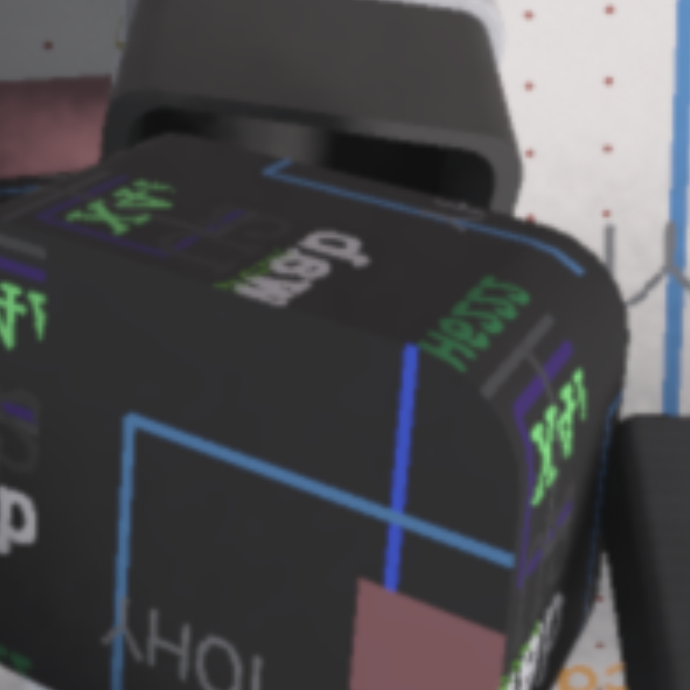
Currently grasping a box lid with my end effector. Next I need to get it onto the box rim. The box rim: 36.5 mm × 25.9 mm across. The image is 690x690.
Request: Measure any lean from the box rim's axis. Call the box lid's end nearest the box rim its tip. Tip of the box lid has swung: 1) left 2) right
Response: 2
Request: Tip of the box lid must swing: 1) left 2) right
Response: 1
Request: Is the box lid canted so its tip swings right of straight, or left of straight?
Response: Right
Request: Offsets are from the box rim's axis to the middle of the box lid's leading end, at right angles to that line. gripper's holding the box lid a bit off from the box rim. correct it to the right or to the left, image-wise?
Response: to the left
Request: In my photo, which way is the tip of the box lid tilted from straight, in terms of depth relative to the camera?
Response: Away from the camera
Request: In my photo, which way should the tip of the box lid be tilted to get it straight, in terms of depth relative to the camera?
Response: Toward the camera
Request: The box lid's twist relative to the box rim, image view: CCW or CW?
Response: CCW
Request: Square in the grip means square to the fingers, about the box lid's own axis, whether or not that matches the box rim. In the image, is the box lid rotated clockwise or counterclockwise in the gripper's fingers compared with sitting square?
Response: clockwise
